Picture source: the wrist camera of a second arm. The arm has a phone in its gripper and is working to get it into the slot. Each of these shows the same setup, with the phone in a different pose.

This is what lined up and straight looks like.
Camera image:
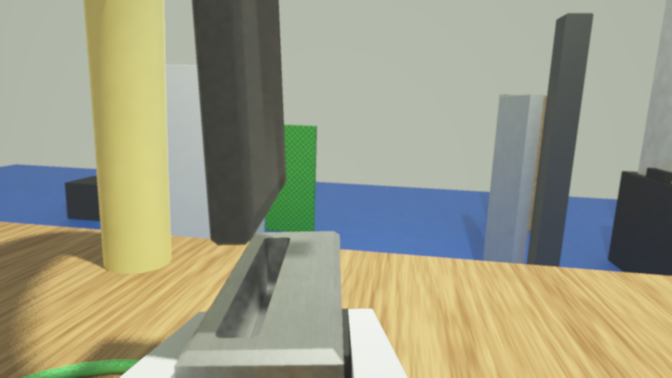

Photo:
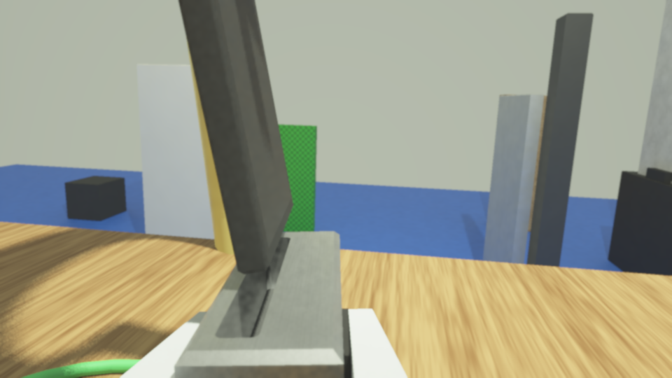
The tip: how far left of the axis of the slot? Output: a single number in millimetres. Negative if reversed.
-3.6

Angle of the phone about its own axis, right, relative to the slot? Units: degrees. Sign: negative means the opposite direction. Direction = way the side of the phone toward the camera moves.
0
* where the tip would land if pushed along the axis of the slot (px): [273, 248]

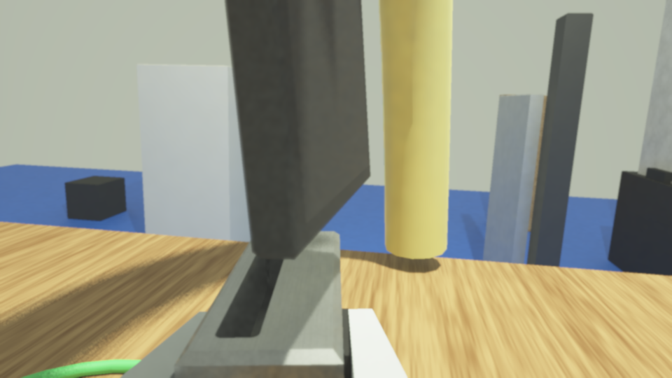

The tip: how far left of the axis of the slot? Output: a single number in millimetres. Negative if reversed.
-17.4

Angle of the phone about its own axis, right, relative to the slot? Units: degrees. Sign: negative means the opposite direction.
-14
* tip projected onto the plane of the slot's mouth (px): [331, 303]

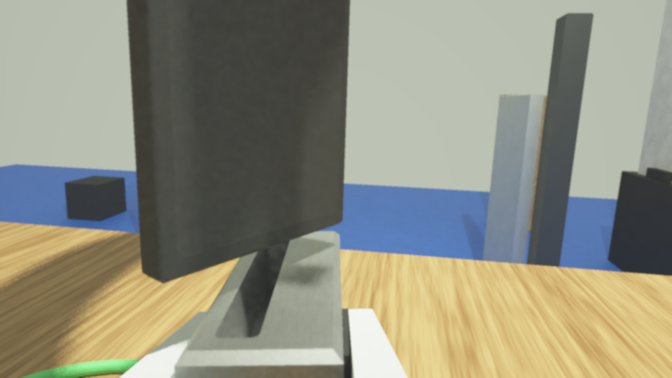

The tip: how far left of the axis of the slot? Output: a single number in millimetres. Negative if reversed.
-0.2

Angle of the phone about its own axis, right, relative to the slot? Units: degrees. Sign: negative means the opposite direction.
-37
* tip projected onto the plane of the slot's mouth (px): [263, 274]

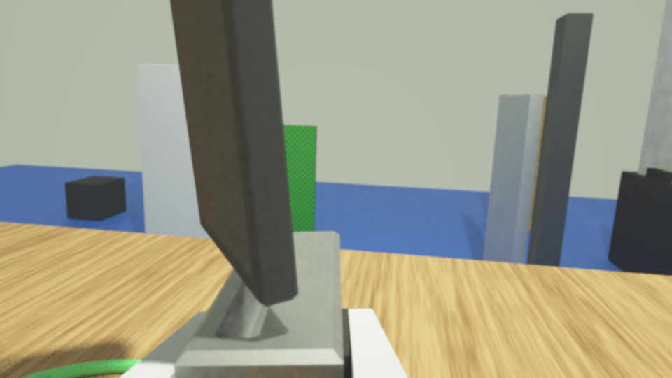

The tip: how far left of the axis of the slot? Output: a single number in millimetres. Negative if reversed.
6.1

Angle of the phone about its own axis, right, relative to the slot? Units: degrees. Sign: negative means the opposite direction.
27
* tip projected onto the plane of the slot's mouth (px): [240, 281]

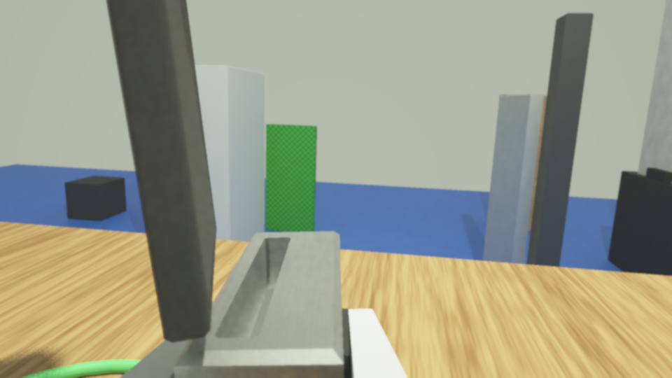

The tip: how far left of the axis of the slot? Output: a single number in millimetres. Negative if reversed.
16.6

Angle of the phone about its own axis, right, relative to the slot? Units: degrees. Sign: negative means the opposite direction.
14
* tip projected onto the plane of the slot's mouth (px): [200, 292]

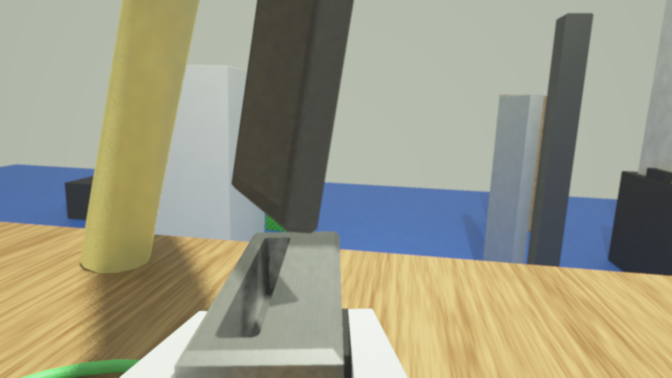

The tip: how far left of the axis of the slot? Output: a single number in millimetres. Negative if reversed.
-1.6

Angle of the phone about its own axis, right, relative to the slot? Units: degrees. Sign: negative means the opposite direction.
23
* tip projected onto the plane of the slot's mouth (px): [267, 261]

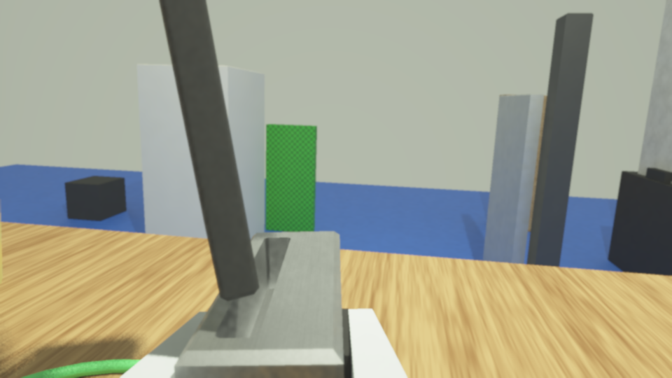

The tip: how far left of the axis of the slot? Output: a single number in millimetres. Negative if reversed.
9.4

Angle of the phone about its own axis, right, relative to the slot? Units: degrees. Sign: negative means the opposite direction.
19
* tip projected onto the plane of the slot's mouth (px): [228, 274]
